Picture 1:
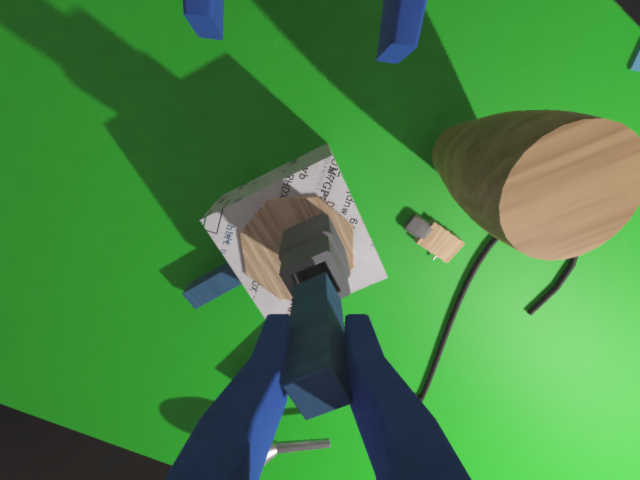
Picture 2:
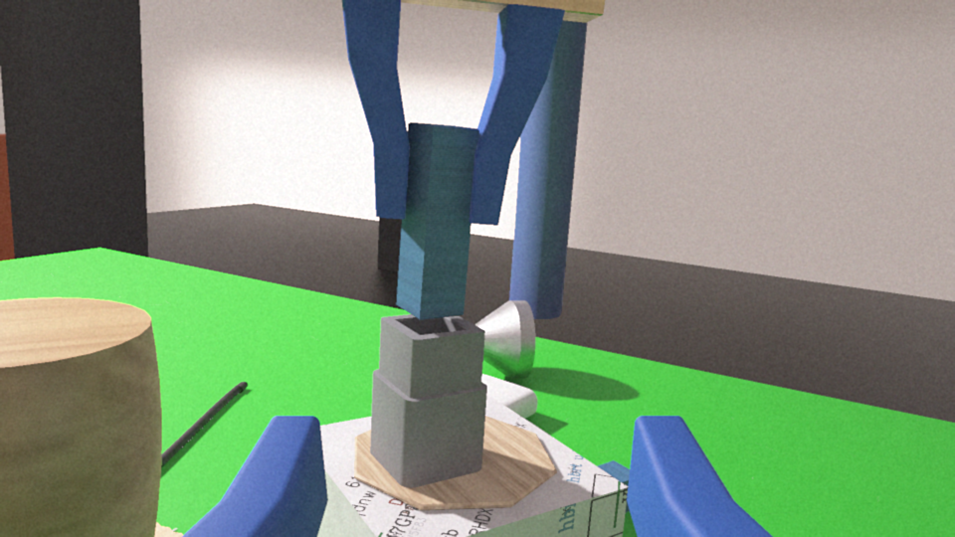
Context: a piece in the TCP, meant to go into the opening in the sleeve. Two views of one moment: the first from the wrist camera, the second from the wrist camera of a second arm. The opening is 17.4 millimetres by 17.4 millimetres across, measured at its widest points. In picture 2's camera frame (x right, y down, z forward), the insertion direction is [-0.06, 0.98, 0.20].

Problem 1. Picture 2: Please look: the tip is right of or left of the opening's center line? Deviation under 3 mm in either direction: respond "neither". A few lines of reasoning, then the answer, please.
Tip at (429, 311), opening at (432, 324)
Gap along the axis ≈ 3.8 mm
Pushed straight in, it lands at (429, 322)
Its miss has a component of 3.4 px left
Scale that way ≈ 3.02 px/mm
Offset = 3.4 / 3.02 = 1.1 mm
Answer: neither
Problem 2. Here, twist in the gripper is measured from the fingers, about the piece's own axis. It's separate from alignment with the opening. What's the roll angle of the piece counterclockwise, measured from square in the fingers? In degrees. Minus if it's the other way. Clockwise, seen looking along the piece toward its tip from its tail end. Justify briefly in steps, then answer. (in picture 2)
Across its tip, its midline runs from (409, 313) to (449, 309)
Square in the fingers, that would run from (406, 309) to (452, 312)
So it's rolled about 26° counterclockwise
Answer: 26
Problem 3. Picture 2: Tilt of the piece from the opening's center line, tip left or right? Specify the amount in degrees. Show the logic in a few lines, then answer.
Tip at (429, 311)
50 mm back along its center line: (441, 159)
If it were straight, that would be at (437, 159)
The difference has a component of 3.7 px right
At about 3.17 px/mm, that's 3.7 / 3.17 = 1.2 mm
Its tail end leans asin(1.2 / 50) = 1° that way, so its tip points left
Answer: Left, 1°
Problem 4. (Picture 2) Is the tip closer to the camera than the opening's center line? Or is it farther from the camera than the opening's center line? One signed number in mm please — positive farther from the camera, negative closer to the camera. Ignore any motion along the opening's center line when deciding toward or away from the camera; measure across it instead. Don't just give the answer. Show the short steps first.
Picture 2: tip at (429, 311), opening at (432, 324)
Picture 1: tip at (317, 292), opening at (315, 283)
Let g be the gap along the axis, d the offset away from picture 2's camera, and s the offset to the right in picture 2
s ≈ -1.1 mm
In picture 2 it looks 4.3 mm out along the axis: 0.96 g + 0.28 d = 4.3
In picture 1 it looks 4.0 mm out along the axis: 0.51 g + 0.86 d - 0.07 s = 4.0
Solving: g = 3.8 mm, d = 2.3 mm
Answer: 2.3
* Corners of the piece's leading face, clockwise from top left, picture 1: (295, 285), (325, 272), (339, 298), (310, 310)
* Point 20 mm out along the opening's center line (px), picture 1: (316, 307)
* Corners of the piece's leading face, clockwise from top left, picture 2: (398, 306), (438, 303), (461, 315), (420, 319)
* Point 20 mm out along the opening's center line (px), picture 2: (435, 265)
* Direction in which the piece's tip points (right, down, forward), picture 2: [-0.09, 0.97, 0.22]
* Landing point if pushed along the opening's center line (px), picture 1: (317, 287)
